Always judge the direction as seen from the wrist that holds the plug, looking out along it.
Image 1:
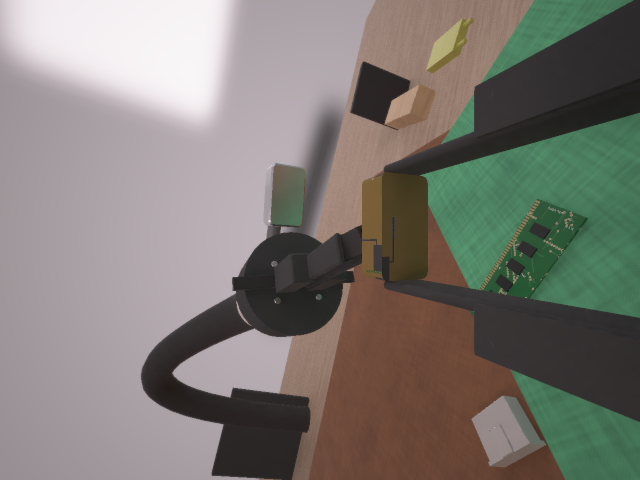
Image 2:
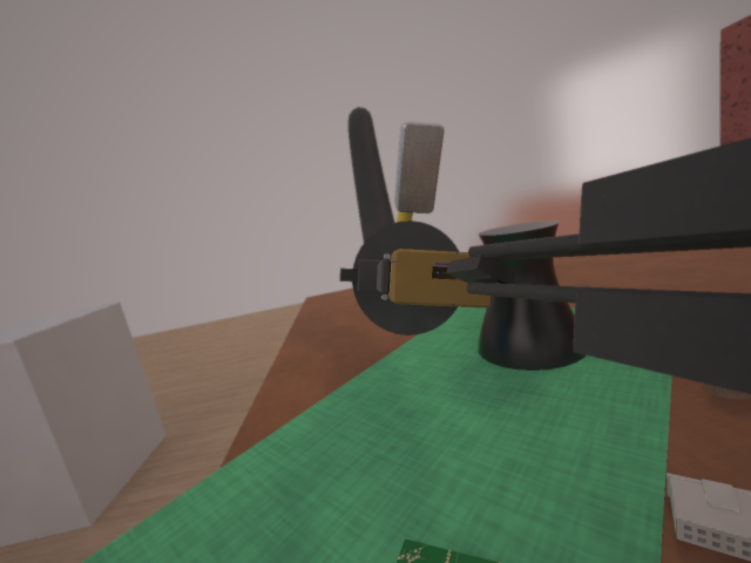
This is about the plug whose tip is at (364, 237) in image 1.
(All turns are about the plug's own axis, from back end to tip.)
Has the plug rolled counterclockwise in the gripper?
no
